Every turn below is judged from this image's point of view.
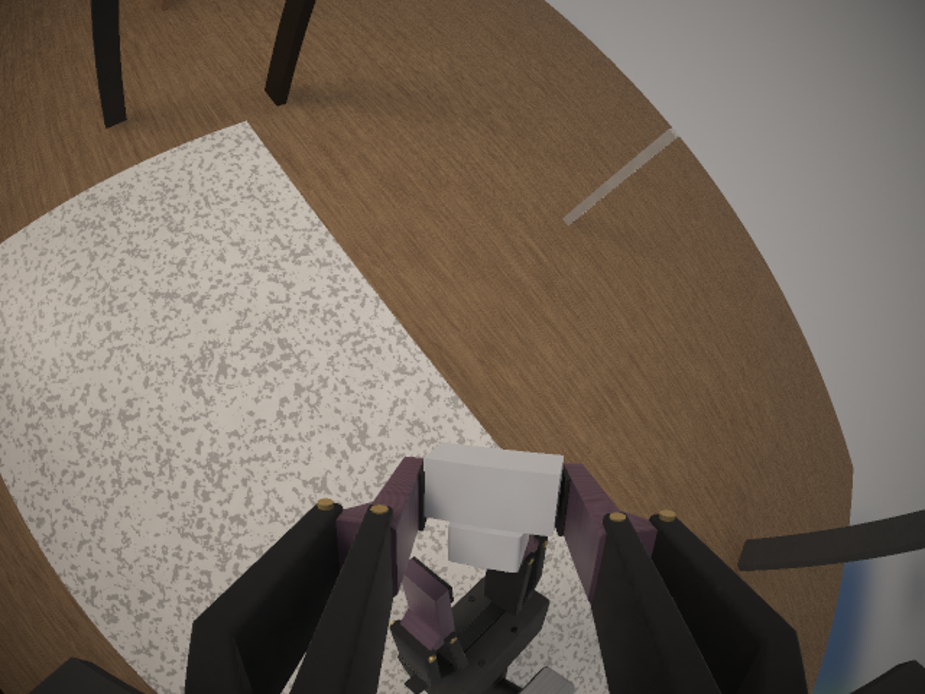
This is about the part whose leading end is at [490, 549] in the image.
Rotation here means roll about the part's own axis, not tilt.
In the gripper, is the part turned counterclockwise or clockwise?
clockwise
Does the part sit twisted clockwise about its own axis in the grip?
yes
